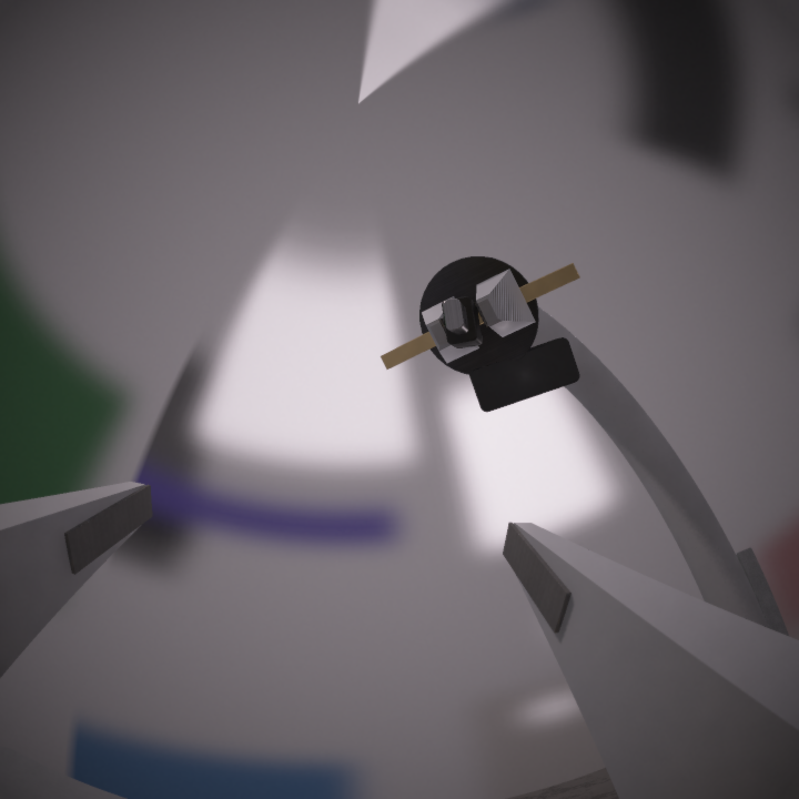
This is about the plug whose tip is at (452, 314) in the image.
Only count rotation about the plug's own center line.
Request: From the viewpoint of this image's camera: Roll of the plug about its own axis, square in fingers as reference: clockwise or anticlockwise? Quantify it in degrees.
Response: Clockwise, 16°

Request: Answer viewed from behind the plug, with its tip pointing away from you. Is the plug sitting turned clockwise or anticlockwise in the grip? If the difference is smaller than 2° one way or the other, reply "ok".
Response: Anticlockwise

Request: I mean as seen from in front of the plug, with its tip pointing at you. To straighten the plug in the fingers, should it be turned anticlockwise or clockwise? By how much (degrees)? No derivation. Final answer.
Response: Anticlockwise, 16°

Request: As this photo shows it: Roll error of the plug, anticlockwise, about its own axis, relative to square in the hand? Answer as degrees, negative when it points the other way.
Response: -16
